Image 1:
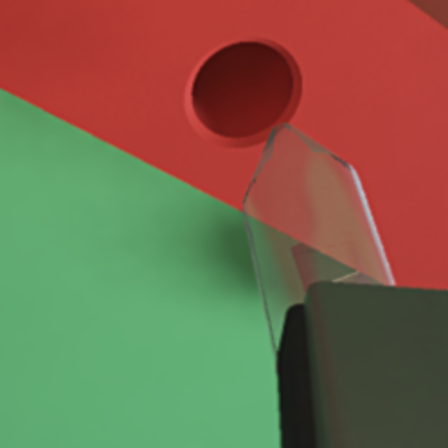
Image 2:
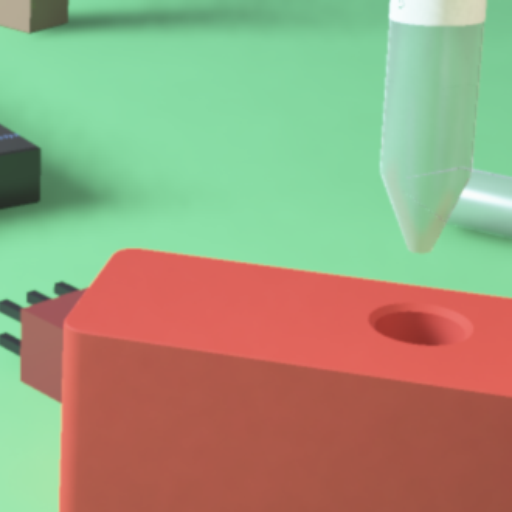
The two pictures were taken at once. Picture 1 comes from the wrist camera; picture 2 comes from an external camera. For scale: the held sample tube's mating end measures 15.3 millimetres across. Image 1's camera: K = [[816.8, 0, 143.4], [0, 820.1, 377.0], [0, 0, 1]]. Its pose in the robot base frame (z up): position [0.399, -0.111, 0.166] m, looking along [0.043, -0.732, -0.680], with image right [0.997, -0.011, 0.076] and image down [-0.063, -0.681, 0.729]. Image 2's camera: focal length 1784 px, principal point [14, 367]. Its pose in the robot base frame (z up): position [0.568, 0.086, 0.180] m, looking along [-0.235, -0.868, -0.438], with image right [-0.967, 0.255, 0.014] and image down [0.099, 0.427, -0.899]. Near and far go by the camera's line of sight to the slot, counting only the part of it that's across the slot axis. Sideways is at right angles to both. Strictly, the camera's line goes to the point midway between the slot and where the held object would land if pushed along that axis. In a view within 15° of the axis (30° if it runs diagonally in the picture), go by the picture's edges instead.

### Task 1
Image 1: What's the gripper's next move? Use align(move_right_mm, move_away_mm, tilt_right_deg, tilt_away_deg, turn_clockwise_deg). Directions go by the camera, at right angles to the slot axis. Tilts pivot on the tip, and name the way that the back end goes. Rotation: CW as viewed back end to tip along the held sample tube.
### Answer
align(-3.6, 0.7, 3, -6, 0)
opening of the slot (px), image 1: [243, 95]
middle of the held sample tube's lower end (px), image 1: [282, 134]
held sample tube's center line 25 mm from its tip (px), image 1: [317, 262]
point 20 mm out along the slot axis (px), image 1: [266, 167]
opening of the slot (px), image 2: [420, 323]
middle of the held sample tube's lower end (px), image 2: [419, 250]
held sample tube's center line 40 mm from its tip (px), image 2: [437, 16]
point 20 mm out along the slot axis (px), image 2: [433, 218]
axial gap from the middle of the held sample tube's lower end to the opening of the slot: 15 mm
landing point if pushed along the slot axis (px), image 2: [410, 329]
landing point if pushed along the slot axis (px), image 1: [263, 82]
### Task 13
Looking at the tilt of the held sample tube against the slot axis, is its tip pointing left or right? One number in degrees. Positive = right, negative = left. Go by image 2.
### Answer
+3
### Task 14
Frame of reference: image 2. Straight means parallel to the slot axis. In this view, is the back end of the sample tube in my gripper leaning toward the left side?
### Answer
Yes
